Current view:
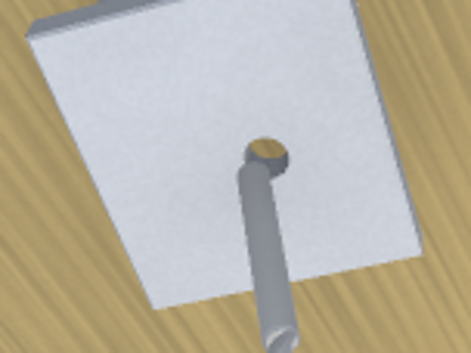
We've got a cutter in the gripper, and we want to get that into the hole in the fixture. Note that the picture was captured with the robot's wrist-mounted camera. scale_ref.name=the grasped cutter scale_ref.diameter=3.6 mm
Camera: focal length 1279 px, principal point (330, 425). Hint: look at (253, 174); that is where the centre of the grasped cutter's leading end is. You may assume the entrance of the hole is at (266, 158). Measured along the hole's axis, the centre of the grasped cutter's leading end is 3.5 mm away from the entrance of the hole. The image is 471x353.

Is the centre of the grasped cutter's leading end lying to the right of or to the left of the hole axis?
left
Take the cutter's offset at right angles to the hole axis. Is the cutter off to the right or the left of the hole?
It's off to the left.
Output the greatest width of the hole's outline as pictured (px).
46 px
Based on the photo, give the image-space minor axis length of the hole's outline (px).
40 px
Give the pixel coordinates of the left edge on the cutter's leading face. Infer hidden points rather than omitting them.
(236, 172)
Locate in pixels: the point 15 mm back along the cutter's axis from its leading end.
(266, 255)
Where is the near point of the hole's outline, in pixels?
(269, 138)
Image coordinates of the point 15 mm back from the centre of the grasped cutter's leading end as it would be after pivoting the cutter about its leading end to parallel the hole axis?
(238, 252)
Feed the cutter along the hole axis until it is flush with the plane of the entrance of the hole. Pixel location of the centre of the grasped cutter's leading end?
(256, 157)
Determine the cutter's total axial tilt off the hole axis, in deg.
11.0°
